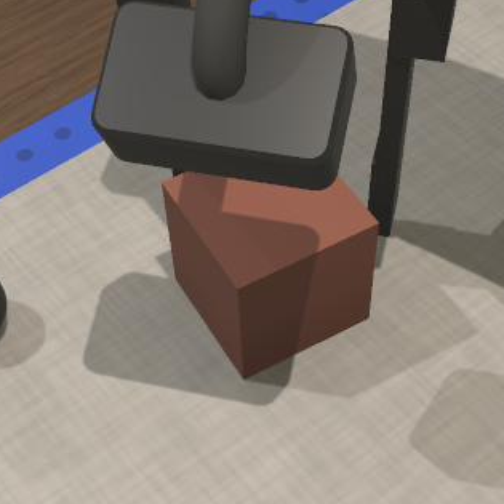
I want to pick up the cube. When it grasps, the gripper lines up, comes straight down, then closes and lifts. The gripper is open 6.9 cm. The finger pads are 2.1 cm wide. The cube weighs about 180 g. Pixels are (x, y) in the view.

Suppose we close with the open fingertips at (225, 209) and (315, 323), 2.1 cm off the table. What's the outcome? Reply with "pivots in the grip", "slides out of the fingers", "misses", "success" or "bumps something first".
success
